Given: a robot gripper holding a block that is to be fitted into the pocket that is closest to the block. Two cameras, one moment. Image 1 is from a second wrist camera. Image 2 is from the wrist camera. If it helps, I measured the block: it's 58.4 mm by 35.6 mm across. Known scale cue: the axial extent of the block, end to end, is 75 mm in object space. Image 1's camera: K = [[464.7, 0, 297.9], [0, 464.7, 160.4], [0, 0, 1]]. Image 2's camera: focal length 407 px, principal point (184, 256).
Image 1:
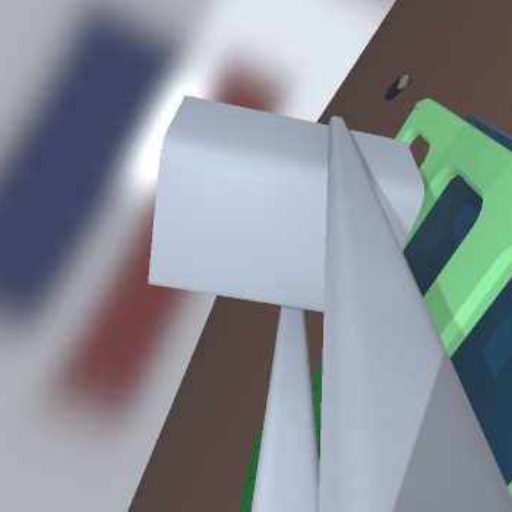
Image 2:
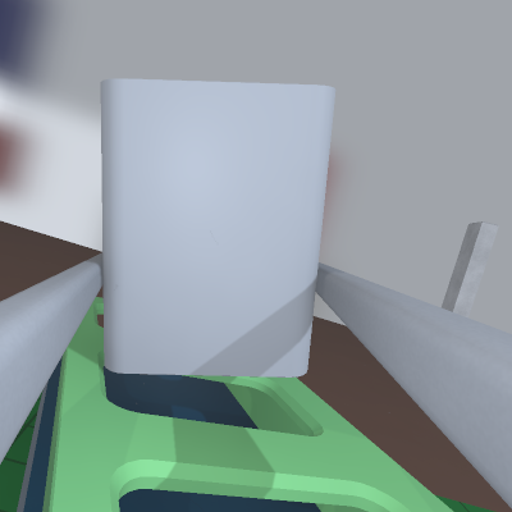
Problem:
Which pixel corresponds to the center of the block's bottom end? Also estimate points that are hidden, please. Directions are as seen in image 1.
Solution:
(385, 230)

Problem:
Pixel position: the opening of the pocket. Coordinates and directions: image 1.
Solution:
(412, 255)

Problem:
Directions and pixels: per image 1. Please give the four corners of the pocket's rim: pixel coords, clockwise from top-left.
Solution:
(446, 163), (484, 203), (374, 359), (361, 293)

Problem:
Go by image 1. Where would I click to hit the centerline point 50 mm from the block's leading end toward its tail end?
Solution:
(243, 204)

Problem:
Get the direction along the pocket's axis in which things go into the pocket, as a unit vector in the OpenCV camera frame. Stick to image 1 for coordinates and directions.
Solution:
[0.88, 0.45, 0.13]

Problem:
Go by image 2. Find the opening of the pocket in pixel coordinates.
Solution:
(205, 388)

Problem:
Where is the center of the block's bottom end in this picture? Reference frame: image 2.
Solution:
(203, 347)

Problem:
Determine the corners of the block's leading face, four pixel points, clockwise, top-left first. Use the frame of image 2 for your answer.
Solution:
(119, 324), (282, 328), (313, 378), (99, 373)

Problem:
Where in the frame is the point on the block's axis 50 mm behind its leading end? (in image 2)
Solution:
(210, 187)

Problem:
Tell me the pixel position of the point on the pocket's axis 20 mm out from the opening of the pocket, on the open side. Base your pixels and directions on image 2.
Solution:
(224, 323)

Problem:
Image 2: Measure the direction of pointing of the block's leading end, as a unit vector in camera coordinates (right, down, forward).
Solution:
[-0.03, 0.98, 0.21]

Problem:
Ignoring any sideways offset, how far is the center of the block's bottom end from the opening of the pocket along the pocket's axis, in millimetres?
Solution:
8.6 mm

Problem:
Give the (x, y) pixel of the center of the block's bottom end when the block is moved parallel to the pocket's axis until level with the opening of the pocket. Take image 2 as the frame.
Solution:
(196, 373)

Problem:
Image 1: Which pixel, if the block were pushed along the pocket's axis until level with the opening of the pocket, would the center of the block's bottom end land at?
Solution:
(406, 241)

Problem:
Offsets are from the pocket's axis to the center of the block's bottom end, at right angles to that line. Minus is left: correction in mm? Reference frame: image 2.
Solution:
3.9 mm

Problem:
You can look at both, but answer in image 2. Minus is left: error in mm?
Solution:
-3.9 mm

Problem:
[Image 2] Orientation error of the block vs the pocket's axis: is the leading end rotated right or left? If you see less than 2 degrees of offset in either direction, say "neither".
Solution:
right

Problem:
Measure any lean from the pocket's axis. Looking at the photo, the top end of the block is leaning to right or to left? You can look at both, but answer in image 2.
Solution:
left

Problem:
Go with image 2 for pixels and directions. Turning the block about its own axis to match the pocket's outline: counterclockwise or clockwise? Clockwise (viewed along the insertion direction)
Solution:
counterclockwise

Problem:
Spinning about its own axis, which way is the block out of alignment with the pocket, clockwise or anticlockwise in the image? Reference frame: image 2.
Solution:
It's out clockwise.

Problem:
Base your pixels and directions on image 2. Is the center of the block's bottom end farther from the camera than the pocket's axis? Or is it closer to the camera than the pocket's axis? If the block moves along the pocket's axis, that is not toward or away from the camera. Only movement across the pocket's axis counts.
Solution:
farther

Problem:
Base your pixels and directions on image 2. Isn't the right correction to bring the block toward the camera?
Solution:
Yes

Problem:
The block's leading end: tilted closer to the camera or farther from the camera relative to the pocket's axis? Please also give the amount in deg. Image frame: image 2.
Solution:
farther, 9.6 degrees

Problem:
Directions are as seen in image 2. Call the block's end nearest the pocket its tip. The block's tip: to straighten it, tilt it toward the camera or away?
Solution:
Toward, by 9.6°.

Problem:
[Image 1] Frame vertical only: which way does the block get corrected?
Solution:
Toward the bottom

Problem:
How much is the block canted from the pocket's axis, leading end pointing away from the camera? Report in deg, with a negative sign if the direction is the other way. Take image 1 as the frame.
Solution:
-1.2
